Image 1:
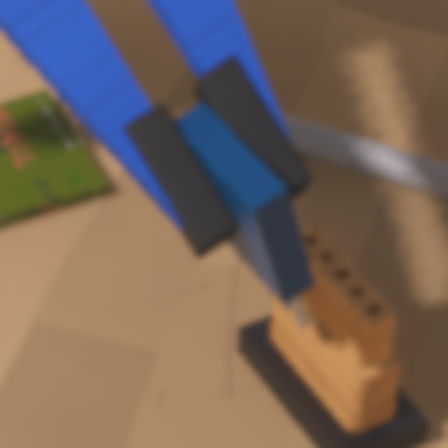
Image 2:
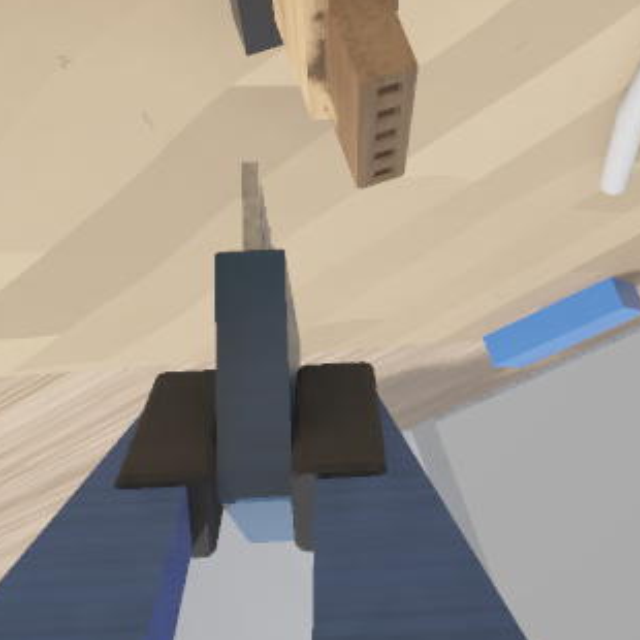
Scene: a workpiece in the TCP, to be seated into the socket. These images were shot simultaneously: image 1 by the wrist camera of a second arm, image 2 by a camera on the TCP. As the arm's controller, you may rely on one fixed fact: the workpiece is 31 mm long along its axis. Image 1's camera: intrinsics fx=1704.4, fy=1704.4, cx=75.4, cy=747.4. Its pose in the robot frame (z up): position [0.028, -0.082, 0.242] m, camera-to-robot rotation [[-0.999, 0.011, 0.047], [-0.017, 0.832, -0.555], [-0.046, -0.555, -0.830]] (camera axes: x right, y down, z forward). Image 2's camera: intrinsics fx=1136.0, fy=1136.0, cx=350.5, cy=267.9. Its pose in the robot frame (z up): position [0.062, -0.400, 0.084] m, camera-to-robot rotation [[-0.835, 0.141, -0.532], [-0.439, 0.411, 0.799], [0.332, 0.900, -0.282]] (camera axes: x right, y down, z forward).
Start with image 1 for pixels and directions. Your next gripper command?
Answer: Swing the workpiece's back end 15° right and 7° away from the camera, pivoting on its leading end. Shift the workpiece 11.5 mm right and 8.9 mm away from the camera. Then guide it straight in.

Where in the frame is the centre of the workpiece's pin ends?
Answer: (272, 291)

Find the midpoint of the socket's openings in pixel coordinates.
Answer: (341, 273)

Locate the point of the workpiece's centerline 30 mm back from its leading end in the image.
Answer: (229, 159)

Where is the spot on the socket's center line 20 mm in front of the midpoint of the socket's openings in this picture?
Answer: (352, 176)

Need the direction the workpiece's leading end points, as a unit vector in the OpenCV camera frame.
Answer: [0.32, 0.46, 0.83]

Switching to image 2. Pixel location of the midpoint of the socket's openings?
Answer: (385, 136)

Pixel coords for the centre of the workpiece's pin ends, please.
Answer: (259, 209)

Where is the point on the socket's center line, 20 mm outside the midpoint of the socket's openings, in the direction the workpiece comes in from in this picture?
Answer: (456, 315)

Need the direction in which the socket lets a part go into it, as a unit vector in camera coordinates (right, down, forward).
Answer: [-0.33, -0.90, 0.28]

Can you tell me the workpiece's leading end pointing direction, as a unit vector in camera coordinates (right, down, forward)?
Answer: [-0.05, -0.94, 0.35]

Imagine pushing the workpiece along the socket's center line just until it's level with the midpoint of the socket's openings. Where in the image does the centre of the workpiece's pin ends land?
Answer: (250, 183)

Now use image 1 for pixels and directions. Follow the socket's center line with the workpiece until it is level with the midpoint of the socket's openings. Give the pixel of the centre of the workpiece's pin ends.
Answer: (271, 304)
